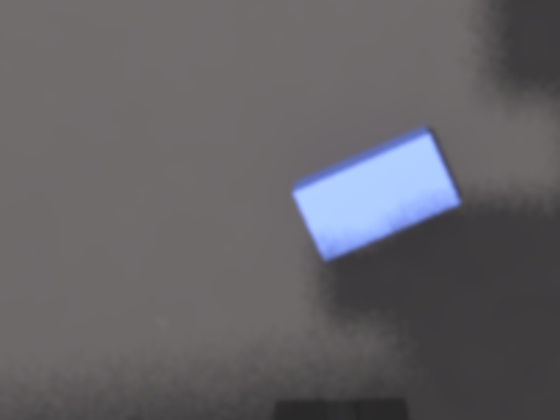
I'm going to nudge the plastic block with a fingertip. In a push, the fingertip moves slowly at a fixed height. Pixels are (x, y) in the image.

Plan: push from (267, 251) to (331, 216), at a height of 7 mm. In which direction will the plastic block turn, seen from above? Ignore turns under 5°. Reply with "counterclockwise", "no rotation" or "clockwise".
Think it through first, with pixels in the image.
In the image, it goes mostly right.
The center of mass is at (375, 192).
The push's line passes through the center of mass.
Pushing right, through the center of mass, slides it with almost no turn.
Answer: no rotation
